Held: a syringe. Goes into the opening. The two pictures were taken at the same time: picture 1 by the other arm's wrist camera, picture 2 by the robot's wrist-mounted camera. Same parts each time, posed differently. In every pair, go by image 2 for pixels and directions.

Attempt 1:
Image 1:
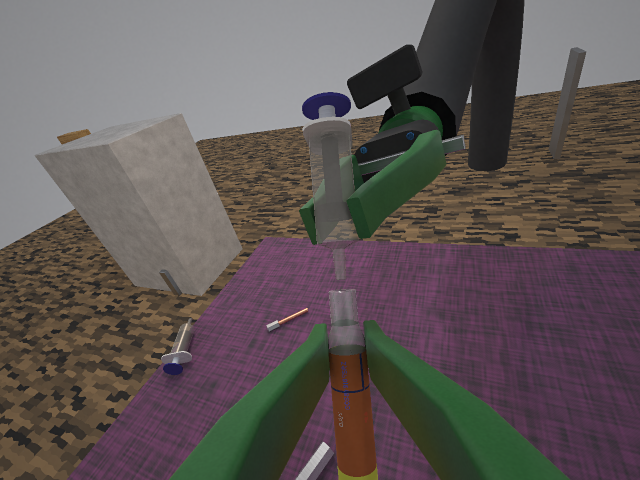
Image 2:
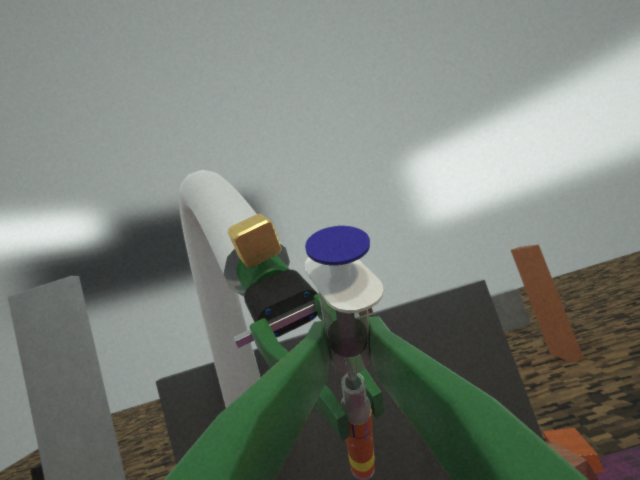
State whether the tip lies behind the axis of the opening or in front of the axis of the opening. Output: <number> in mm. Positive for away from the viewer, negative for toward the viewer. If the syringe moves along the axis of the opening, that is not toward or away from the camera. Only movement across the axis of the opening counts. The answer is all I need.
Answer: 0
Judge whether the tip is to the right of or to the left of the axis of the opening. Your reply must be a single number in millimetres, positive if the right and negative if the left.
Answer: 0
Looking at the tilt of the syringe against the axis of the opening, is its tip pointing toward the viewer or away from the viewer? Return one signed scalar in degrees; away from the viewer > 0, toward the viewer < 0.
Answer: 0
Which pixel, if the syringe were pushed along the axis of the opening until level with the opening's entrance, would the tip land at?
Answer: (353,382)

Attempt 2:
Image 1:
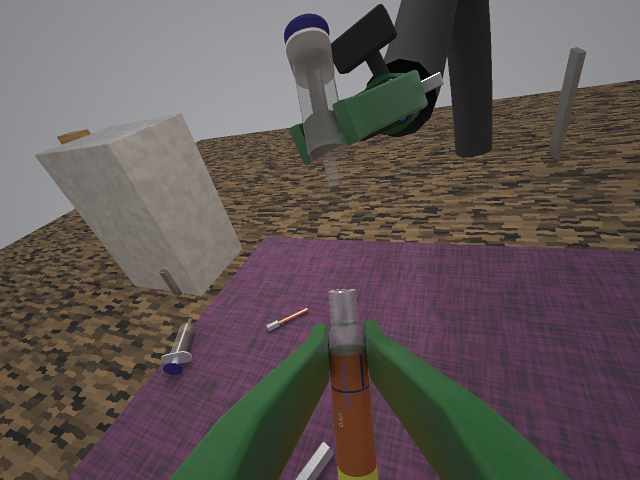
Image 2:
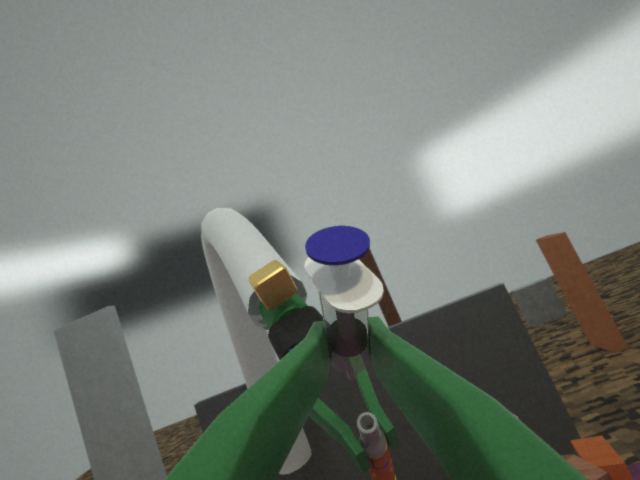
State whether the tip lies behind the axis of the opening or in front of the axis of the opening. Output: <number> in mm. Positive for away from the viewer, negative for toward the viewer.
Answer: -1
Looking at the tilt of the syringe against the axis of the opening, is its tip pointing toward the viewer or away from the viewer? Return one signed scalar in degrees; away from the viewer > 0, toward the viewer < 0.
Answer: 2
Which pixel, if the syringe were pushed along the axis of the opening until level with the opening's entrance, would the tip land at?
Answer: (367,424)

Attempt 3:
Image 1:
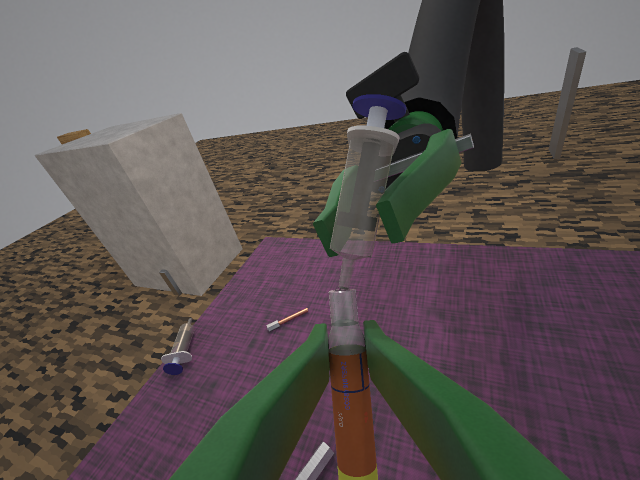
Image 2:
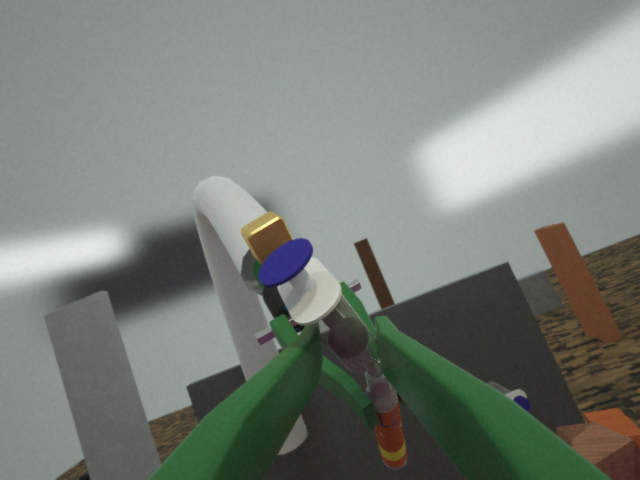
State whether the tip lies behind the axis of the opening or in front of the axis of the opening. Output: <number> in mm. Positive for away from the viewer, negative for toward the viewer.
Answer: -2
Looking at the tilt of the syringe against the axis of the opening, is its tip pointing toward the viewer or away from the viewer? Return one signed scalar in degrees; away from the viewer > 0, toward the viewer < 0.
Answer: 0
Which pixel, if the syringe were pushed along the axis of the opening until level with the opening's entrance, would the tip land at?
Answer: (376,372)

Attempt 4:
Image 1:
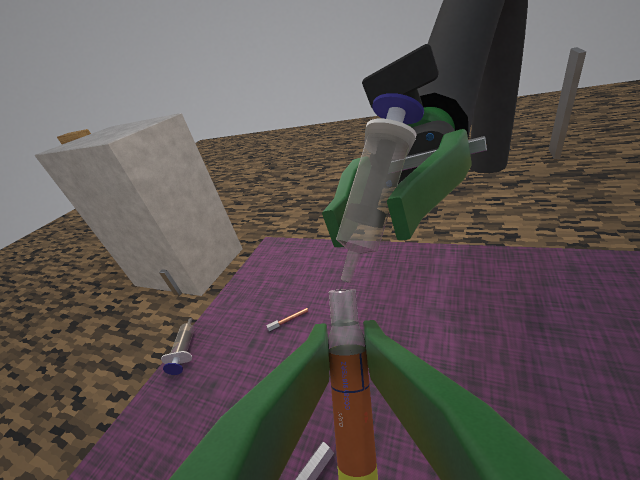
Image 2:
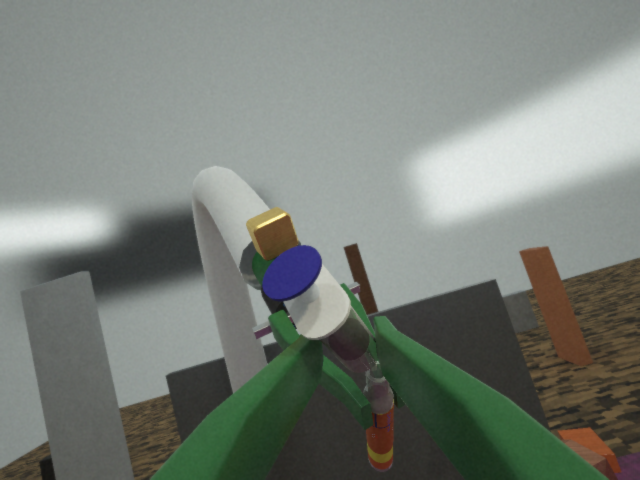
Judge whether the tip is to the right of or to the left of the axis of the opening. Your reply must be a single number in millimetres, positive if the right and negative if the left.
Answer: -2
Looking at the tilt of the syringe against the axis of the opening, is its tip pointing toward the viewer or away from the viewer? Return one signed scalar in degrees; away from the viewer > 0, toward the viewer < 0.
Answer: 11
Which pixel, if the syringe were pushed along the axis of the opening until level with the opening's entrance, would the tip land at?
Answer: (373,371)

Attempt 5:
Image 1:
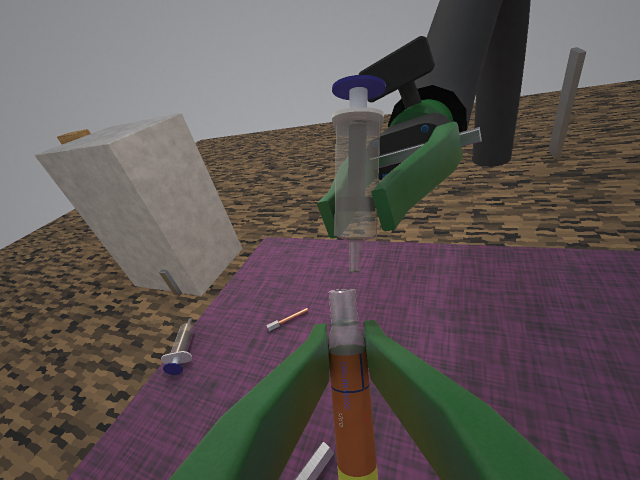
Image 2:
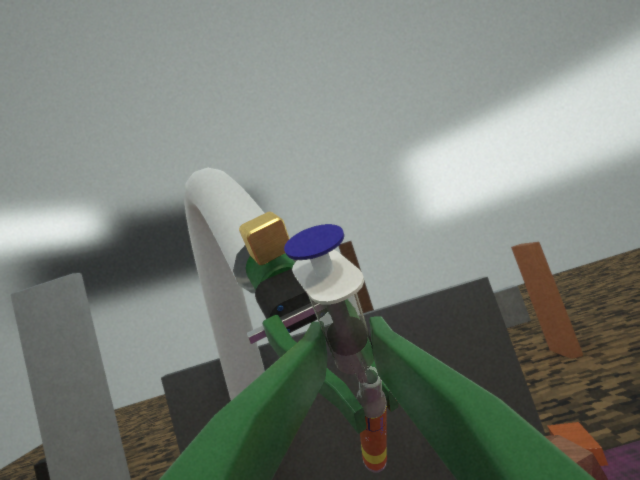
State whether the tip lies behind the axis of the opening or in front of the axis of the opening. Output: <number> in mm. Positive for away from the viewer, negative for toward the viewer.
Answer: -6
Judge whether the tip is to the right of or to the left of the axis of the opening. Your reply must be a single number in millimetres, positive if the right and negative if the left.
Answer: -4
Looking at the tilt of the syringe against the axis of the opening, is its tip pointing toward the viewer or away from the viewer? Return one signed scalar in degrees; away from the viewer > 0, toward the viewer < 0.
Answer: -5
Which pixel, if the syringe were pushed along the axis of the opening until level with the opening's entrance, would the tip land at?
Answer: (363,387)
